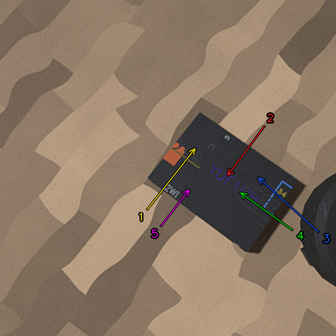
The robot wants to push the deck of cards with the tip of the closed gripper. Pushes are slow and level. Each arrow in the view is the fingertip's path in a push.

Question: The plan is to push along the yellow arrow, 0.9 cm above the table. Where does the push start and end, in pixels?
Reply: From (147, 209) to (194, 148)

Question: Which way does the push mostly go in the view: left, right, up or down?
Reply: up

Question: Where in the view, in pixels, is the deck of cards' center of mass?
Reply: (222, 181)

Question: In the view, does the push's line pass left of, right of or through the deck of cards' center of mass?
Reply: Left of it

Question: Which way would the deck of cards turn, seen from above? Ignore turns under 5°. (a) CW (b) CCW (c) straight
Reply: a
